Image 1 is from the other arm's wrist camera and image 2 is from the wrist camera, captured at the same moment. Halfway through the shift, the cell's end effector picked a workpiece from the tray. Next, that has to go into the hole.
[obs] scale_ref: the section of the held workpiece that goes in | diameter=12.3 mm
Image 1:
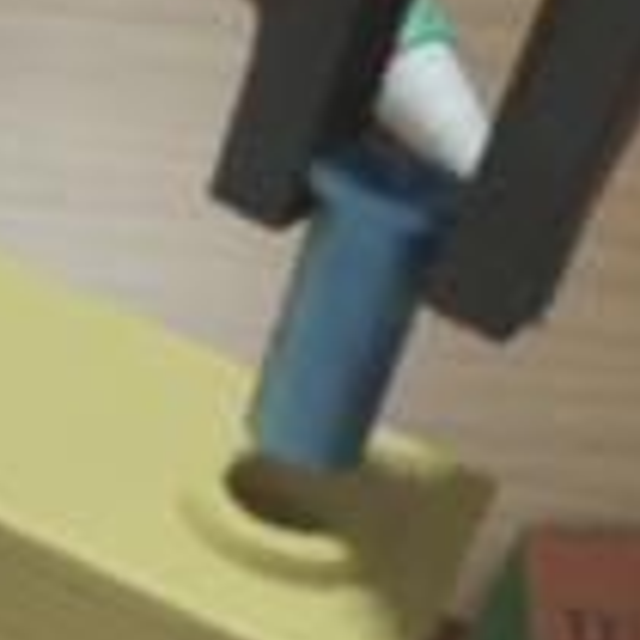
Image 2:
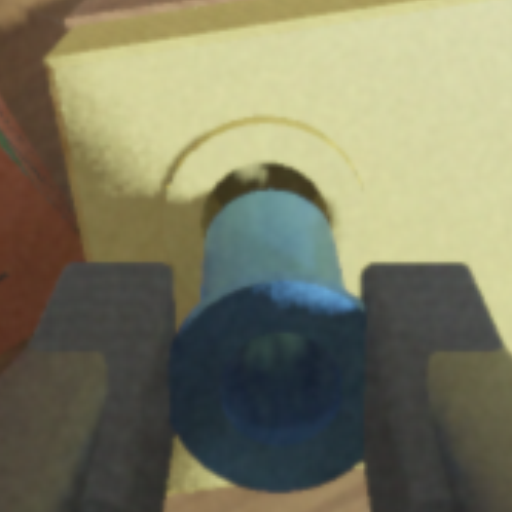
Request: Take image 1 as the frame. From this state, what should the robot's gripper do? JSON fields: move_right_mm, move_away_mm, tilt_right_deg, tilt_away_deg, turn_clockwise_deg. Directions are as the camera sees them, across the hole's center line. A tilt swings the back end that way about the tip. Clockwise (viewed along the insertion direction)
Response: {"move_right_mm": 0.2, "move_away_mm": -0.9, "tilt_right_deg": 1, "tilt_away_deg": -1, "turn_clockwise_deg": 0}
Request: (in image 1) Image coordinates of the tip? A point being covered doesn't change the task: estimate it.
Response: [303, 437]
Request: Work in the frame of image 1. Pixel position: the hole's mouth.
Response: [283, 496]
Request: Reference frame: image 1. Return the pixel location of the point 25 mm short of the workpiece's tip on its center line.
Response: [384, 206]
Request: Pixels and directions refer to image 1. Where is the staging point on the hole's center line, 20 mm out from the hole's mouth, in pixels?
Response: [349, 323]
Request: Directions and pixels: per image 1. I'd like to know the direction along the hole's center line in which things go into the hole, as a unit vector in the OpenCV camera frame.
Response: [-0.29, 0.85, 0.45]
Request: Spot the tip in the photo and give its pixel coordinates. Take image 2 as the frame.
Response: [269, 253]
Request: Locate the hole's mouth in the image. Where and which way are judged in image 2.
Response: [265, 223]
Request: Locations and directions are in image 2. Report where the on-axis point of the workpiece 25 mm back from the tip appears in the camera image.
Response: [279, 370]
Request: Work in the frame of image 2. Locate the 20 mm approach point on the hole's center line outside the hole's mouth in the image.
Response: [264, 298]
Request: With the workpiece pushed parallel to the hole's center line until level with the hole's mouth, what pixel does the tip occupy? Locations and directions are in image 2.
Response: [269, 231]
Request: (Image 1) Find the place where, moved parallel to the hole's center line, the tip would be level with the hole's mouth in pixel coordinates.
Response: [283, 491]
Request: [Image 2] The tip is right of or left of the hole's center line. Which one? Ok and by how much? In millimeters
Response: 0 mm
